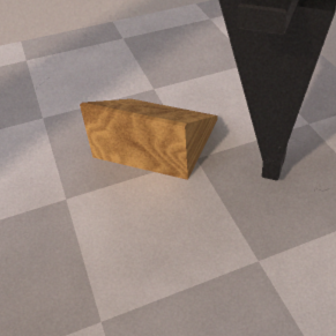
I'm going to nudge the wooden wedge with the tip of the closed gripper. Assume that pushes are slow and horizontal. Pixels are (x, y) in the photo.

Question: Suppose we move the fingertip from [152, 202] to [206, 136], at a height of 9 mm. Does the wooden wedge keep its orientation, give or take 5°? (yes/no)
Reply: no
